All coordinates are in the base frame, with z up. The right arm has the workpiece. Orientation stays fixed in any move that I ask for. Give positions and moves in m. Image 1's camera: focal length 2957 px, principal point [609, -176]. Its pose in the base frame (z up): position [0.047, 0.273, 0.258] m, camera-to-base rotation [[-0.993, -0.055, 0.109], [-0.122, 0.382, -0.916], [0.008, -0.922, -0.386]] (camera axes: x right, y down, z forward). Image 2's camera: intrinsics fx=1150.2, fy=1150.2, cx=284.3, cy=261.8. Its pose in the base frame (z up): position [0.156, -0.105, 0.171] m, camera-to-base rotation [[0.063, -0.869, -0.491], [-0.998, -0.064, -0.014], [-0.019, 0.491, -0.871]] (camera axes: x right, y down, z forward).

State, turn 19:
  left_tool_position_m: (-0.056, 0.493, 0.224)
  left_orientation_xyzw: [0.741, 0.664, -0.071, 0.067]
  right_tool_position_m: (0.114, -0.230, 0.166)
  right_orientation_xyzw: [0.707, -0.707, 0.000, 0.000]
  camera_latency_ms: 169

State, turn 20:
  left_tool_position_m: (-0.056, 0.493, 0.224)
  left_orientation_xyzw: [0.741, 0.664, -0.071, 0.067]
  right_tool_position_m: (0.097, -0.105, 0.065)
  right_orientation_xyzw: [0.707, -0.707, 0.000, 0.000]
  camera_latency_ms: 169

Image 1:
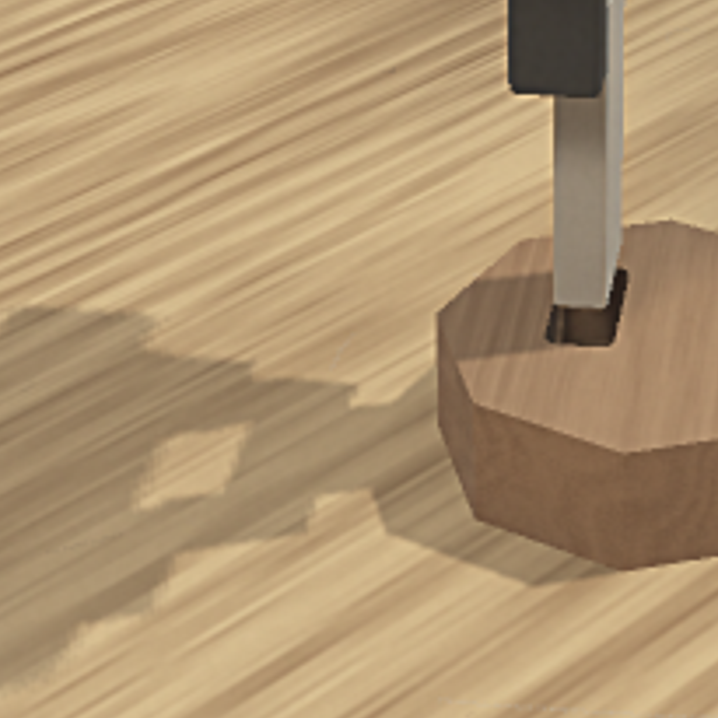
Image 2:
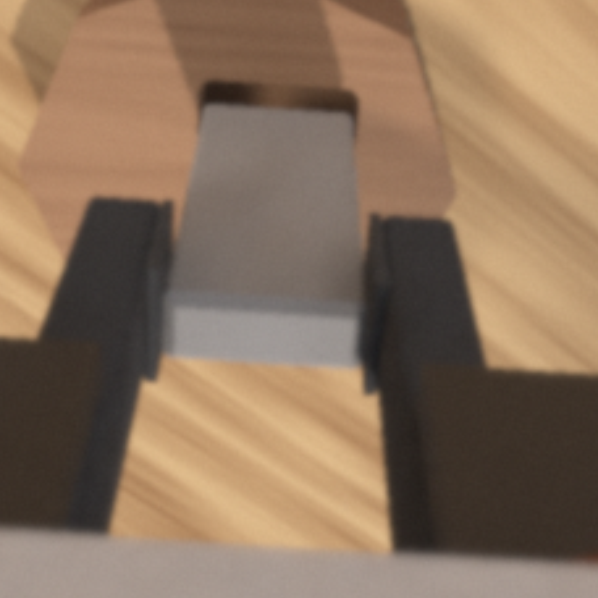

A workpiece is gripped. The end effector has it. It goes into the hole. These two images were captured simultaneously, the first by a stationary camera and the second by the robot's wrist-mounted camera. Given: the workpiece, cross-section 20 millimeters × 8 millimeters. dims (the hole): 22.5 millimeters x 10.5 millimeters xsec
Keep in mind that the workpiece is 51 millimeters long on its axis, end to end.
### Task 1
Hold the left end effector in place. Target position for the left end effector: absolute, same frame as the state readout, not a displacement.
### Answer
(-0.056, 0.493, 0.224)

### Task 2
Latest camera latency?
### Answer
169 ms

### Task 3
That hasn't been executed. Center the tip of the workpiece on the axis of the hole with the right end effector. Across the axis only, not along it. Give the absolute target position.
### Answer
(0.097, -0.105, 0.065)
